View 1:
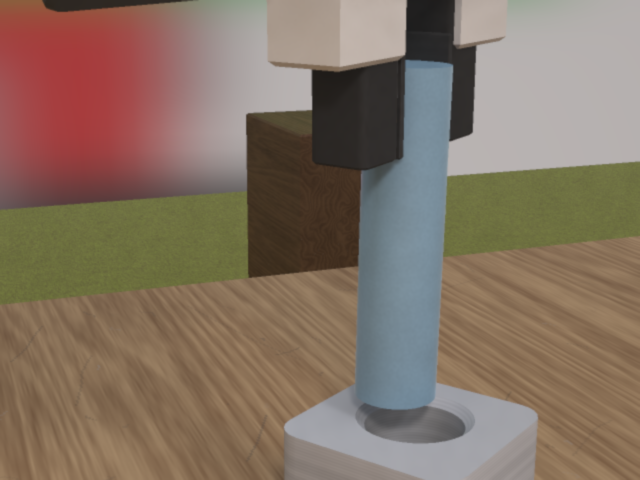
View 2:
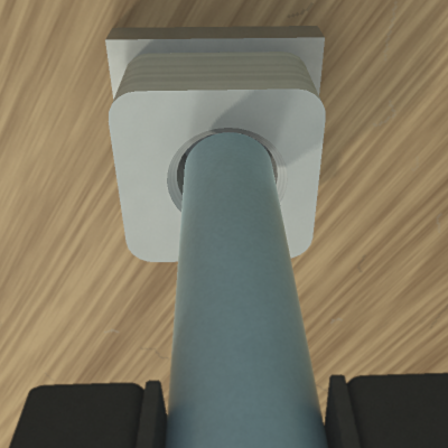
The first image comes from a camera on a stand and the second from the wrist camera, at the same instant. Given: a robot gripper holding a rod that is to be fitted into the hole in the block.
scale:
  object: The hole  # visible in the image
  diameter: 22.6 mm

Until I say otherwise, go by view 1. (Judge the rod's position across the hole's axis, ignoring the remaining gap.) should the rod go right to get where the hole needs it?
yes

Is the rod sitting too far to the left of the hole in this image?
Yes

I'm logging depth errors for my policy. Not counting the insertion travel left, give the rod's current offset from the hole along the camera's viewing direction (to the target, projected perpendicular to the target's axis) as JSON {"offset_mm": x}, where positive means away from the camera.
{"offset_mm": 2.9}

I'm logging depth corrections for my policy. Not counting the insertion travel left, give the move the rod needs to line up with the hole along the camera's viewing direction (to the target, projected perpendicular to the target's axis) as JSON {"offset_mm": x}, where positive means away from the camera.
{"offset_mm": -2.9}

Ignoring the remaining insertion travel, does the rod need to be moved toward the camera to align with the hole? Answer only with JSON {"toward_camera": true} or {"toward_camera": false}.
{"toward_camera": true}
